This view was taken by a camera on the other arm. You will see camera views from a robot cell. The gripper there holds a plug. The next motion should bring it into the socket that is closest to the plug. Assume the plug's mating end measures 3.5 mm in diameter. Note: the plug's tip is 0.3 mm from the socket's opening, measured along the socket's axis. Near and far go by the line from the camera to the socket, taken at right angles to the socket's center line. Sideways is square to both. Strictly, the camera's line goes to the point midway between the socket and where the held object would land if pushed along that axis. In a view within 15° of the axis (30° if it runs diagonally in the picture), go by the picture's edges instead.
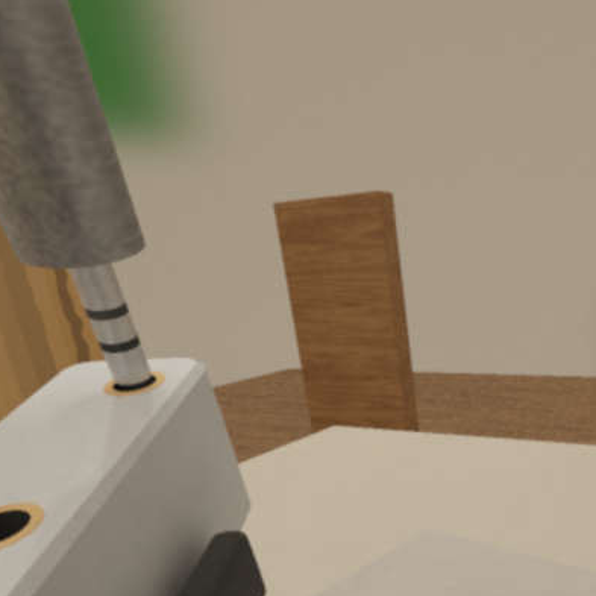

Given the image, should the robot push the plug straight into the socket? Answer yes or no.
No. Swing the plug's rear end 5 degrees away from the viewer, pivoting on its tip. Then guide it straight in.

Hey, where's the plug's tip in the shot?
(134, 380)

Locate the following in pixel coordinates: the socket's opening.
(135, 383)

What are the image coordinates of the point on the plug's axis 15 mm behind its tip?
(79, 237)

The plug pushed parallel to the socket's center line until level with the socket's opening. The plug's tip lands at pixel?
(135, 382)

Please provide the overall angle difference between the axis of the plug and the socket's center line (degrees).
5 degrees
